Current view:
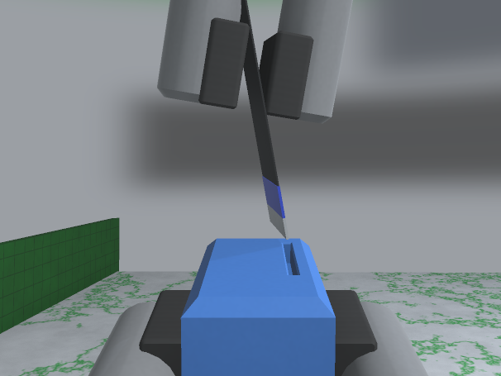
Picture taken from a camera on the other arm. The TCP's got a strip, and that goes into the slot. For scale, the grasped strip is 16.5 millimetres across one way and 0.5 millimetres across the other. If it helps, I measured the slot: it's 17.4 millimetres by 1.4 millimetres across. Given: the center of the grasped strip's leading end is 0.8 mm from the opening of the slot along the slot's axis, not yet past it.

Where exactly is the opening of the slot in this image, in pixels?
(289, 256)
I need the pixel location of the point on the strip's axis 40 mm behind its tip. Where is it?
(243, 28)
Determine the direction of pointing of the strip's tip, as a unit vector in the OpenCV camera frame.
[0.17, 0.98, 0.09]
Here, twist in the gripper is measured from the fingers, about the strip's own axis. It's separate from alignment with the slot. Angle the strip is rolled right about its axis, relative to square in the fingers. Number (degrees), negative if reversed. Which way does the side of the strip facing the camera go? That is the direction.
-0.5
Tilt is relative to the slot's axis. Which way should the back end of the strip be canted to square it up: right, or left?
It should be canted right.
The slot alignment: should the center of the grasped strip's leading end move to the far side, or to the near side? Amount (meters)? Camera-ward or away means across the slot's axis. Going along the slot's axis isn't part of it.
Near side, 0.015 m
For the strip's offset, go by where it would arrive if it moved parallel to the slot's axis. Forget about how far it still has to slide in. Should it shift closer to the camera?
Yes
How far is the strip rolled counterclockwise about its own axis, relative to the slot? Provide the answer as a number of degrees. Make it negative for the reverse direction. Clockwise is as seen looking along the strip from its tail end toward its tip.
9.1
